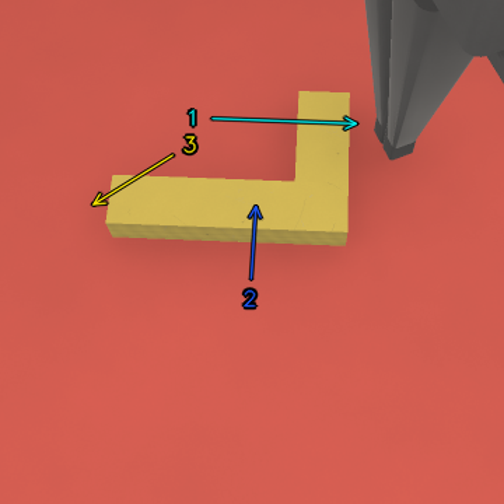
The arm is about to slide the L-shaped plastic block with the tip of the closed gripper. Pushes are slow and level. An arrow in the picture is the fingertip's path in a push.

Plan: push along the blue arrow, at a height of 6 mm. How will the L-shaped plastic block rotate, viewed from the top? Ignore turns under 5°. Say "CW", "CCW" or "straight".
straight

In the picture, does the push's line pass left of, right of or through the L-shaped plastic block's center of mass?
Through it

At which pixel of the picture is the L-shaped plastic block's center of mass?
(259, 189)

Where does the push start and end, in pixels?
From (251, 279) to (255, 206)
